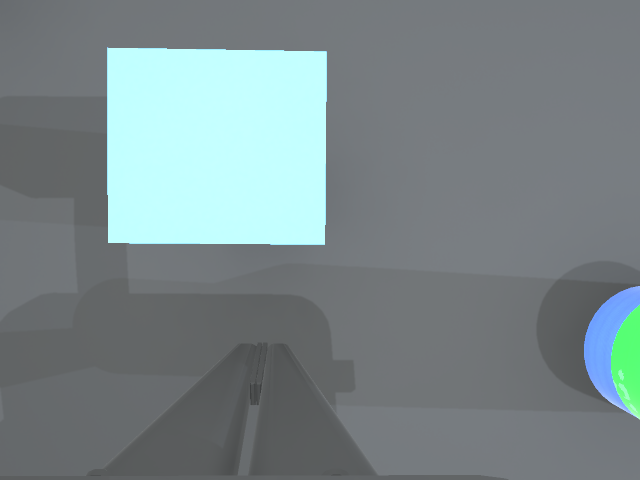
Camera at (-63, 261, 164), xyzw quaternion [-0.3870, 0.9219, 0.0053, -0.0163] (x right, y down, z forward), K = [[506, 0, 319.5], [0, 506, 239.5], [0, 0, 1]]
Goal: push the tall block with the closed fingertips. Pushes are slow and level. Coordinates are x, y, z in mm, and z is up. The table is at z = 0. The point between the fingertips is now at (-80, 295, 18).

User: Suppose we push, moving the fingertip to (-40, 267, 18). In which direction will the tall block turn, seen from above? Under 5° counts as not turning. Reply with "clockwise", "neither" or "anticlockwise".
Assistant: clockwise
